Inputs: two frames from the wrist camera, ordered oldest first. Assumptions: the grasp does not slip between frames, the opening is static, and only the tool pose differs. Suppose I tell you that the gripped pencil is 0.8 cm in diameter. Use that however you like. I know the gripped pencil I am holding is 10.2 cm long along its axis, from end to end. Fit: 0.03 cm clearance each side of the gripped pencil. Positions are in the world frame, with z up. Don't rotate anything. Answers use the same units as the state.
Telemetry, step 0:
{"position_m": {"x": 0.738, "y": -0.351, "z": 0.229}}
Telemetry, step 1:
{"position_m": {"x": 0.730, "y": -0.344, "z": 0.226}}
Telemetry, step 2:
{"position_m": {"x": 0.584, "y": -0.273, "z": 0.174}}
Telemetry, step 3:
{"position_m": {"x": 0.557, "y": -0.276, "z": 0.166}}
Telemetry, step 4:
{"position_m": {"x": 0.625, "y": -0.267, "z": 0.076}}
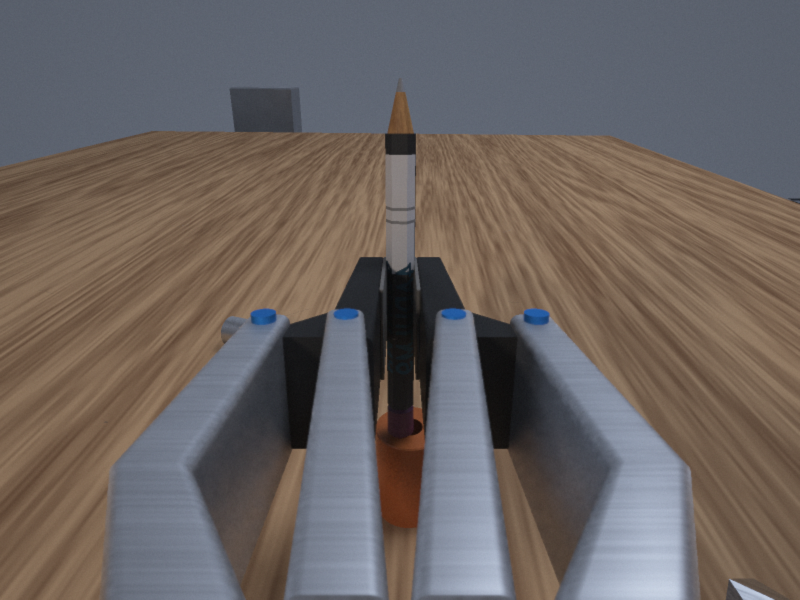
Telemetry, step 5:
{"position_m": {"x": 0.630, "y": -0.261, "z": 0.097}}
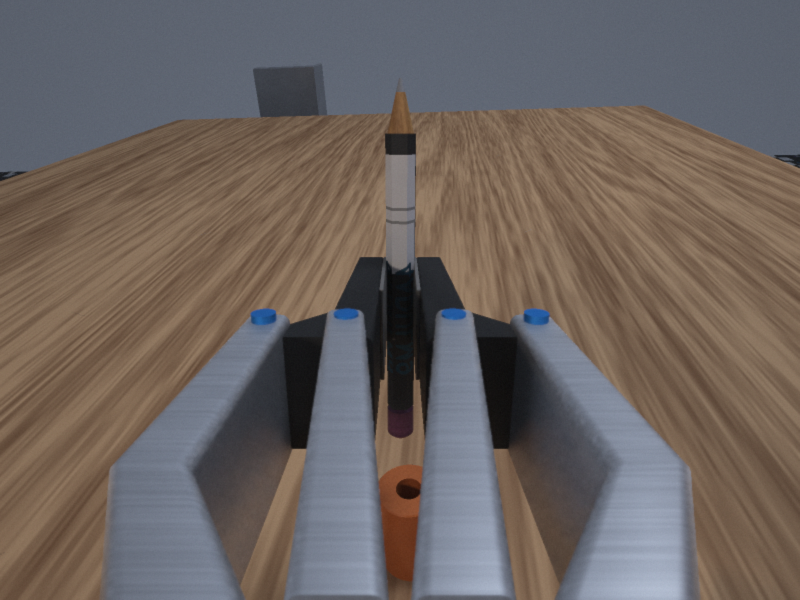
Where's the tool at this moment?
{"x": 0.630, "y": -0.261, "z": 0.097}
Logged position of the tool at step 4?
{"x": 0.625, "y": -0.267, "z": 0.076}
